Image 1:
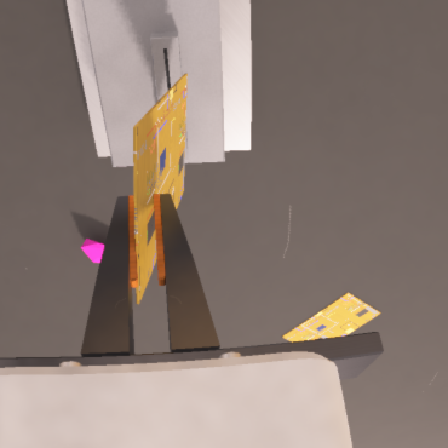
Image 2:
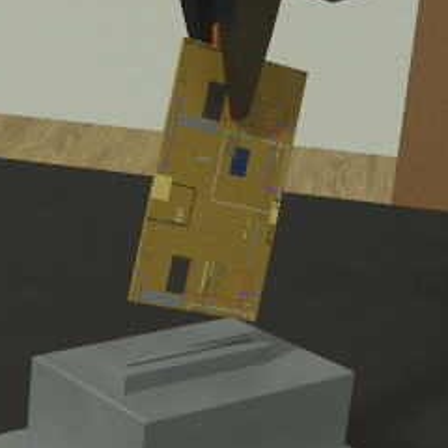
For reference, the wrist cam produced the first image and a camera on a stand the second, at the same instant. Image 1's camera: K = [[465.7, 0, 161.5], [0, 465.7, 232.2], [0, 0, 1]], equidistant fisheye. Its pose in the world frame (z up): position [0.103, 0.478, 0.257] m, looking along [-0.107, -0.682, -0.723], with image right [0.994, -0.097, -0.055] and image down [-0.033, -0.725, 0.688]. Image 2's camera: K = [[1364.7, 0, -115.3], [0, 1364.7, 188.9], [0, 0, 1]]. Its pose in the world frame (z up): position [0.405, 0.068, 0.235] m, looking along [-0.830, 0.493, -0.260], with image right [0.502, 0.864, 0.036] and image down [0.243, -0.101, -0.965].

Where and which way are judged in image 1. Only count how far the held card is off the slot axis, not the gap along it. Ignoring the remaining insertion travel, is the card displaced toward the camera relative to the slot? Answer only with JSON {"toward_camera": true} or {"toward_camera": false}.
{"toward_camera": false}
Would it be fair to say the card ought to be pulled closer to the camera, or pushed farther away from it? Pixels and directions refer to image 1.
pulled
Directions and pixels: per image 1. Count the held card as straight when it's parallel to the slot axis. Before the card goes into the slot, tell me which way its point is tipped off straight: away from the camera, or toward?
Away
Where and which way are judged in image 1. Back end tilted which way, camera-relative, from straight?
Toward the camera.
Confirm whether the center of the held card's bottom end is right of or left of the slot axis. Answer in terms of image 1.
Right
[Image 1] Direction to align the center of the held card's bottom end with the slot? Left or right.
Left
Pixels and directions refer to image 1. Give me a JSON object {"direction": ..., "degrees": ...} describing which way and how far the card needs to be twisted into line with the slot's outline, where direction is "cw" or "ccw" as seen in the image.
{"direction": "ccw", "degrees": 4.4}
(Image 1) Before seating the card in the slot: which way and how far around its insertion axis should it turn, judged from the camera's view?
counterclockwise 4.4°
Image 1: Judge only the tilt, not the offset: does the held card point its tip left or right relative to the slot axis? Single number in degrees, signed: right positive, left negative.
+8.7
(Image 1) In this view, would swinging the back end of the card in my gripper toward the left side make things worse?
Yes
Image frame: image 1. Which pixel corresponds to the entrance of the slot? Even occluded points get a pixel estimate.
(170, 103)
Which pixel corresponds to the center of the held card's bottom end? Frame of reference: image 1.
(184, 134)
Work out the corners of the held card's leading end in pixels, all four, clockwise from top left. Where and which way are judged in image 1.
(185, 76), (187, 76), (184, 187), (182, 187)
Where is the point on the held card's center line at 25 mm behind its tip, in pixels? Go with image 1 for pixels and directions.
(174, 152)
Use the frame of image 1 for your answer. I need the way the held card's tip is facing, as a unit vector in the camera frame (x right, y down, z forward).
[0.20, -0.47, 0.86]
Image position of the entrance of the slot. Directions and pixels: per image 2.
(189, 353)
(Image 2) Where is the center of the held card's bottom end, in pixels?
(193, 311)
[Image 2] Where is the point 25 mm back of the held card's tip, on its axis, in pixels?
(208, 237)
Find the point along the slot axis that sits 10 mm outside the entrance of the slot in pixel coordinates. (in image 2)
(192, 325)
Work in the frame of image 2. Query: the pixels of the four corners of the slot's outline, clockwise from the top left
(126, 365), (245, 340), (248, 341), (129, 366)
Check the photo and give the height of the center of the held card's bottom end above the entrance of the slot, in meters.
0.0179
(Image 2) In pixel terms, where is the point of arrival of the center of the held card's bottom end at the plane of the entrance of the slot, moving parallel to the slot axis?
(188, 362)
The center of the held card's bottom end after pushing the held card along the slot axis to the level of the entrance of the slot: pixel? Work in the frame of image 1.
(185, 114)
